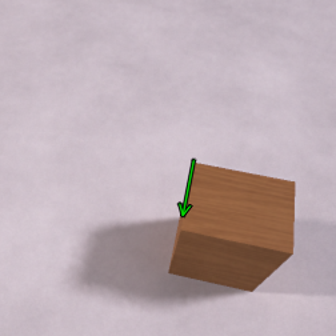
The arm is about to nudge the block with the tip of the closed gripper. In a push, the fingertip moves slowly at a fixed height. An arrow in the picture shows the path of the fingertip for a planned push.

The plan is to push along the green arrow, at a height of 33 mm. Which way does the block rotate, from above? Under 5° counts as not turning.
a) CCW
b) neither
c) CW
a
